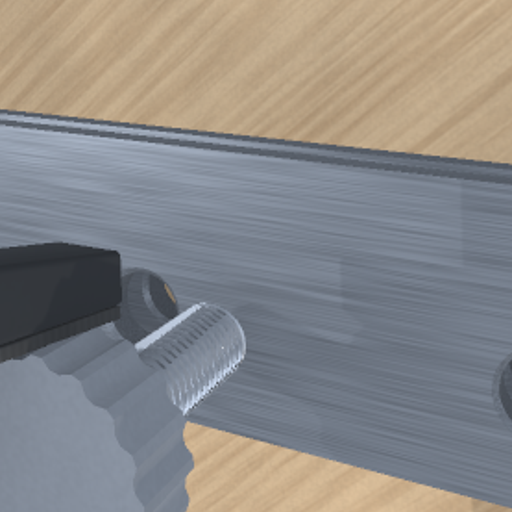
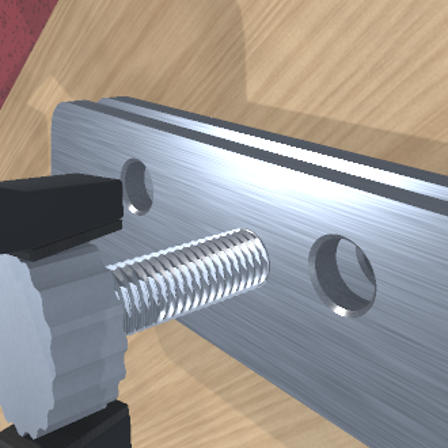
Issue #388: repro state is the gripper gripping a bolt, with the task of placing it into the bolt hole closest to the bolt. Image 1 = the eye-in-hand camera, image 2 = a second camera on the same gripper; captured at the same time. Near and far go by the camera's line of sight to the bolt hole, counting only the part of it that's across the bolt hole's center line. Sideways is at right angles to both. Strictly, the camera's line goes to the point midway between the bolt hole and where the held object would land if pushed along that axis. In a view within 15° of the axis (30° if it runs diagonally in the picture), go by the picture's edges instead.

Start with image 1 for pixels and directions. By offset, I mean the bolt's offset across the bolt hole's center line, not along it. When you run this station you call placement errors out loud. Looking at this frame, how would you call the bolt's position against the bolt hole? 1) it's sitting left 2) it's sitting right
2

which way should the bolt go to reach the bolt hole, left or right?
left

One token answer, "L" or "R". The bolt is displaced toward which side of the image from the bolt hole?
R
